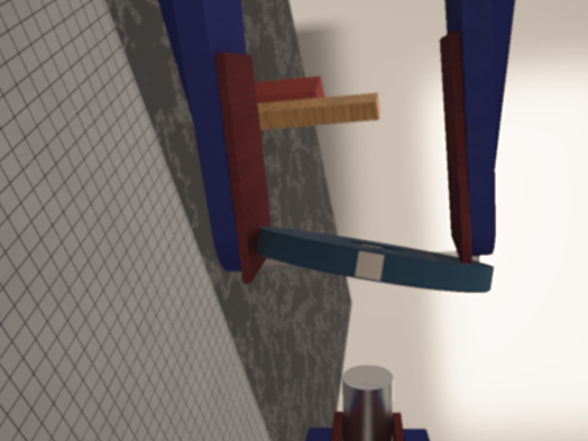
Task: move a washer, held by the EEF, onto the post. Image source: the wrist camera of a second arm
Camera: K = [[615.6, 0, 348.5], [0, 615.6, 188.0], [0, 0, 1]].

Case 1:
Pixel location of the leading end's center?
[372, 269]
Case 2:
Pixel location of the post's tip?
[367, 376]
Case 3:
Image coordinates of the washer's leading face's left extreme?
[258, 250]
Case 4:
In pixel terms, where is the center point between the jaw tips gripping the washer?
[359, 258]
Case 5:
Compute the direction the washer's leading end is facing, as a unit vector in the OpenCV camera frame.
[-0.16, 0.99, -0.04]
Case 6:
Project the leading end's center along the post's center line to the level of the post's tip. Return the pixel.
[371, 380]
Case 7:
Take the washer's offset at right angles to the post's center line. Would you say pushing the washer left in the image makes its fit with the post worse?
No
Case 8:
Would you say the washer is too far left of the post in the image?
No
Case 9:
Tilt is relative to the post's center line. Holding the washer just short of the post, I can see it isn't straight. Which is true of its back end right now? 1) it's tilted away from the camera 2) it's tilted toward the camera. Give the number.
1
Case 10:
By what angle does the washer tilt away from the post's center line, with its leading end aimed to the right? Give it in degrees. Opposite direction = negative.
-9
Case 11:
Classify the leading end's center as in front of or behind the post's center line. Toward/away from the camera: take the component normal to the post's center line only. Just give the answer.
in front
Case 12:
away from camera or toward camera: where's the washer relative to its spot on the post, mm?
toward camera, 1.2 mm
